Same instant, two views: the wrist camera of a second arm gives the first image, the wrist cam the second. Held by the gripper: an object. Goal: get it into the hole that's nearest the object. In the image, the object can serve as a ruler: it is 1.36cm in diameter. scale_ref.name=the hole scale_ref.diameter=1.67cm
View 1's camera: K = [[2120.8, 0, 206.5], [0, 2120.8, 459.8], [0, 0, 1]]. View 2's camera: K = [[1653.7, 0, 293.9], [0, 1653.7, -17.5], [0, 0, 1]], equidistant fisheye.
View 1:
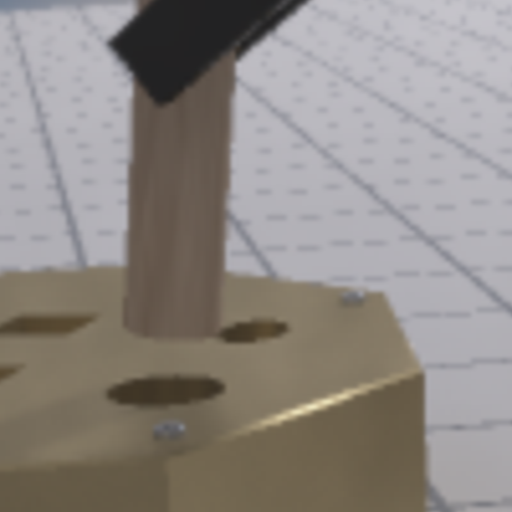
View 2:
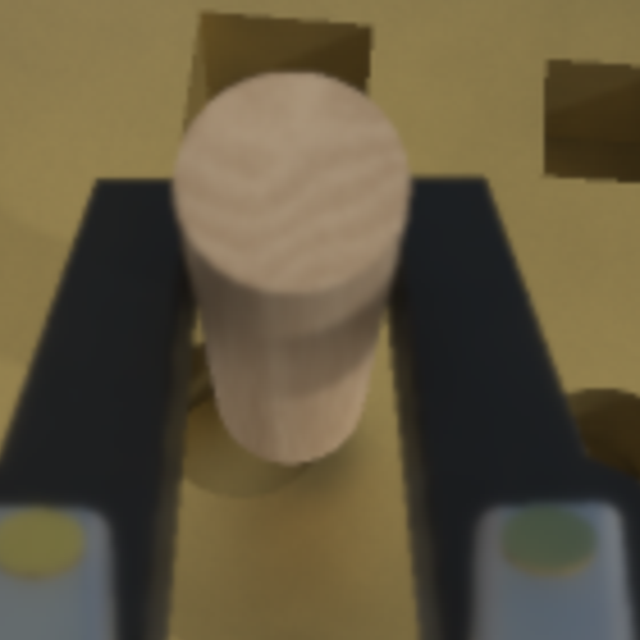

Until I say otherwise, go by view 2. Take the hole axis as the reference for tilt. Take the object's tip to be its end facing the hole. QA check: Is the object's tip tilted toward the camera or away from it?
The tip is tilted 6° away from the camera.
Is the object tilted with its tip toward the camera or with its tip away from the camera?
It's tilted 6° with its tip away from the camera.
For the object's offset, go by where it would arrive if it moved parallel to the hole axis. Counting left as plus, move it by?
4.7 mm
